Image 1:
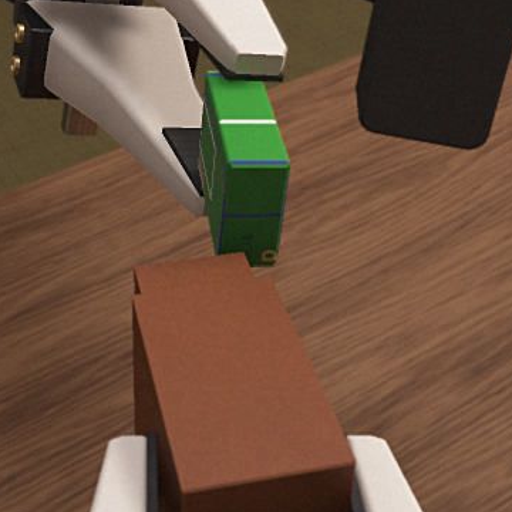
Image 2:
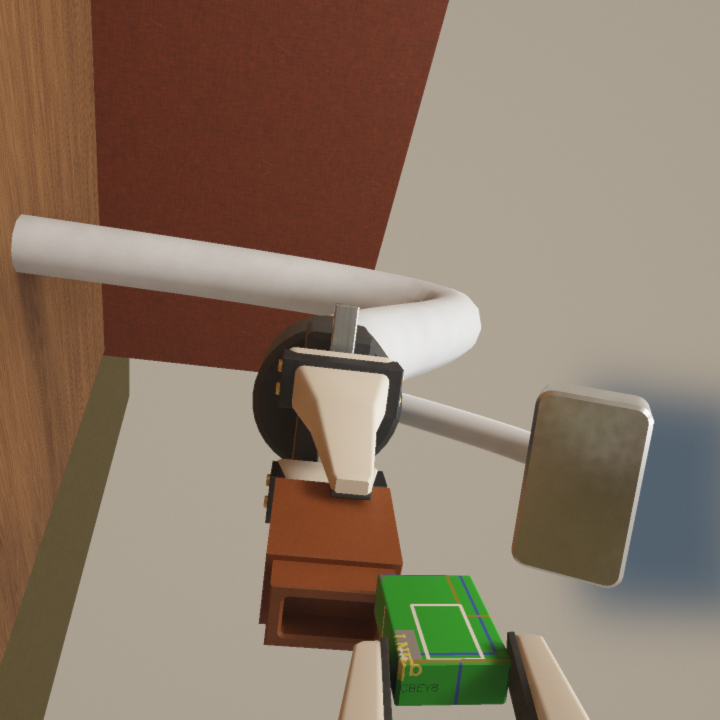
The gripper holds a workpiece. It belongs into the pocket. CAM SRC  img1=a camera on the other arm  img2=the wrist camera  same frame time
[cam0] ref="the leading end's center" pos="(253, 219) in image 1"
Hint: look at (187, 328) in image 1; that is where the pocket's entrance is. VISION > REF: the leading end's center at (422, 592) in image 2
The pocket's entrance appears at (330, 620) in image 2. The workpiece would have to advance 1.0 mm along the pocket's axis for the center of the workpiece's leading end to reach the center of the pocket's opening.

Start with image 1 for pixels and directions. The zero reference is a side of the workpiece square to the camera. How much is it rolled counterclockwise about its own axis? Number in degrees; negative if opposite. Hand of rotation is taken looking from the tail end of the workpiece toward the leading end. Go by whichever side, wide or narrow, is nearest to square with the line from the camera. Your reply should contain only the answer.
+17
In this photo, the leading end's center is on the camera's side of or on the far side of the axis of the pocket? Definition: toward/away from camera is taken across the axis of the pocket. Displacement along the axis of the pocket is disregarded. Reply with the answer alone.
camera's side
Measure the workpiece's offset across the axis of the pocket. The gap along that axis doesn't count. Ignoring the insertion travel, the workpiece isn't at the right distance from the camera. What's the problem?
It's too close to the camera.
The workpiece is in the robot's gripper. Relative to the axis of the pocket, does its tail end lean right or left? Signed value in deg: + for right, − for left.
+7
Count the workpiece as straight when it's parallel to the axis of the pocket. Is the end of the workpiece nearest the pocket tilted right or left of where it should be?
left
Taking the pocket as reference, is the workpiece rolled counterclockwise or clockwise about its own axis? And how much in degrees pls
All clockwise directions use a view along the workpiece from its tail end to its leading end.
counterclockwise, 3°
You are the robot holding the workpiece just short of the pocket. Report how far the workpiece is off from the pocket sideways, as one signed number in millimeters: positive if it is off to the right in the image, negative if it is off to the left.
+14.0 mm
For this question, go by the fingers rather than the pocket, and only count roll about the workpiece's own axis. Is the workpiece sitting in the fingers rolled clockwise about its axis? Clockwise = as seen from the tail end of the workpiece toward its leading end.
yes
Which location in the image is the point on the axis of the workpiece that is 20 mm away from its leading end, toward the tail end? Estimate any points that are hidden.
(232, 135)
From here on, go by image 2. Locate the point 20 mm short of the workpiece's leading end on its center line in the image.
(447, 664)
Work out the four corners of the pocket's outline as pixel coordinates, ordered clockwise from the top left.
(284, 598), (381, 605), (374, 642), (279, 635)
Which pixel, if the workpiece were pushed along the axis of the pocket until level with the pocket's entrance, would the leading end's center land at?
(421, 589)
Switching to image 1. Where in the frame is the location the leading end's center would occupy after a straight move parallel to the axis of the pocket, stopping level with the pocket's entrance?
(255, 223)
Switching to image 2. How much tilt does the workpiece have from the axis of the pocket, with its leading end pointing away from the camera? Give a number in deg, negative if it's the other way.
+6
